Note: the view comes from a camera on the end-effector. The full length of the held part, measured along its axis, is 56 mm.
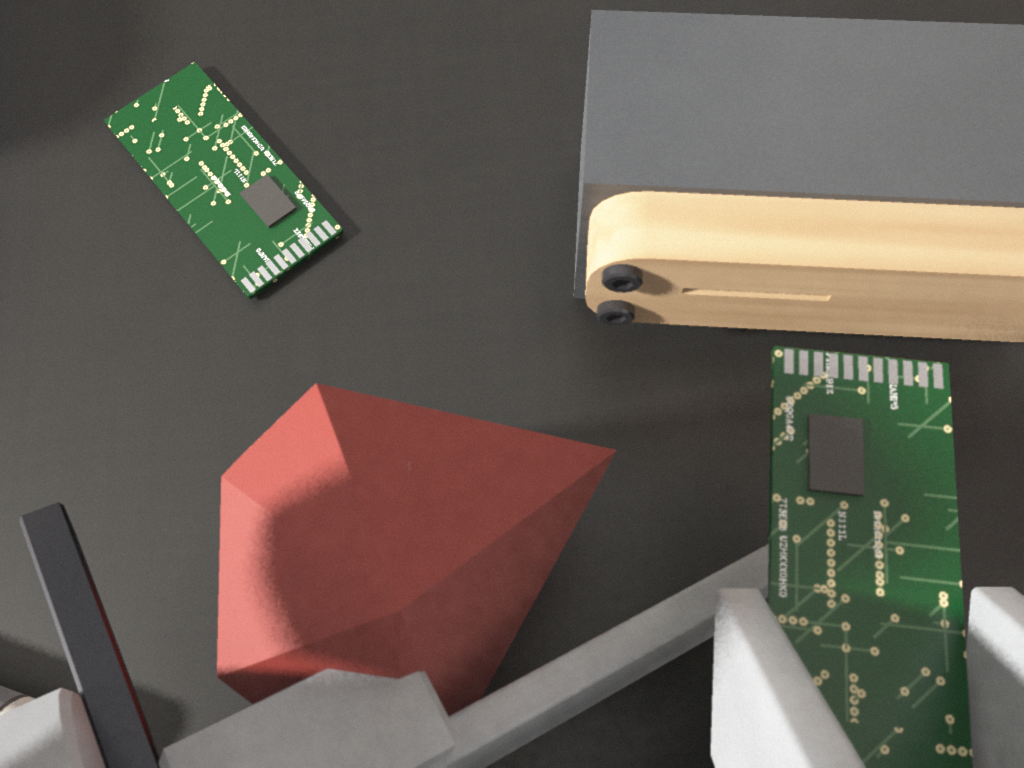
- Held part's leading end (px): (859, 356)
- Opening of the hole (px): (755, 294)
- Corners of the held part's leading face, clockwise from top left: (774, 345), (948, 362), (943, 367), (771, 350)
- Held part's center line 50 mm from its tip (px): (867, 740)
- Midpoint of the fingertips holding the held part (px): (856, 669)
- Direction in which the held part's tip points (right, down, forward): [0.12, -0.92, 0.38]
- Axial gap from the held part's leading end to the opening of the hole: 18.9 mm
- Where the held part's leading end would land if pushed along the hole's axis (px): (851, 235)
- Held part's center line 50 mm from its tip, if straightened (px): (884, 742)
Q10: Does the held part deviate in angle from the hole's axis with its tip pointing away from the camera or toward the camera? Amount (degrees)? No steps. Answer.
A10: Away, 2 degrees
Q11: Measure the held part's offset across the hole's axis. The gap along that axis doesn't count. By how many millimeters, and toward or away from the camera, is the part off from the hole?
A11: 17.1 mm toward the camera.
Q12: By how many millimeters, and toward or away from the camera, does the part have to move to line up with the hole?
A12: 17.1 mm away from the camera.
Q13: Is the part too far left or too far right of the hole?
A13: right
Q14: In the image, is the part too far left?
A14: No
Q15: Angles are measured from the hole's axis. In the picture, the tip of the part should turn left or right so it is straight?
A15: left
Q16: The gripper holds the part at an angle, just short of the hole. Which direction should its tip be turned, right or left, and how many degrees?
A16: Left, 2 degrees
